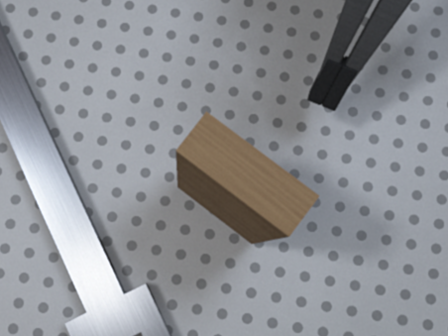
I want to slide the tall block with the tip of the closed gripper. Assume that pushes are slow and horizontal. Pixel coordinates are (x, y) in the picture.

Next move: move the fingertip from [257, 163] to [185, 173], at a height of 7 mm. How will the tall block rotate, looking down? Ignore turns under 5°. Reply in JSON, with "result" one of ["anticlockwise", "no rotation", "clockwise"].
{"result": "anticlockwise"}

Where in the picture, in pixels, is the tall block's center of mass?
[233, 190]

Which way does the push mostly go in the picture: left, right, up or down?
left
